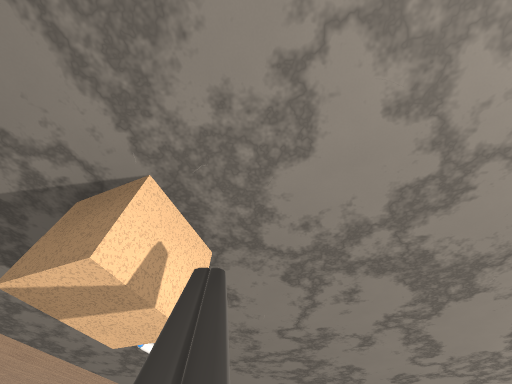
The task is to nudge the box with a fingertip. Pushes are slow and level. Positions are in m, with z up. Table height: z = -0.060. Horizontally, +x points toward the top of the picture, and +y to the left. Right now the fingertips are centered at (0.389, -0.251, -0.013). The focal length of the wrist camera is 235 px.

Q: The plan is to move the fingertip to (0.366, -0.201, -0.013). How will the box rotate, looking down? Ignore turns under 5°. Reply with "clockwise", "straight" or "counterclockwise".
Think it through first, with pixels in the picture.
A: The push goes from (210, 272) to (119, 295).
In the picture, it goes mostly left.
The center of mass is at (130, 264). Projected to the push's height, it's at (113, 295).
The push's line passes through the center of mass.
Pushing left, through the center of mass, slides it with almost no turn.
Answer: straight

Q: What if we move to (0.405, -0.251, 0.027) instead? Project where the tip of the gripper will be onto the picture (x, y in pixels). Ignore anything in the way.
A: (176, 364)

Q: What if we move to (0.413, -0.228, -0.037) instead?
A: (164, 196)
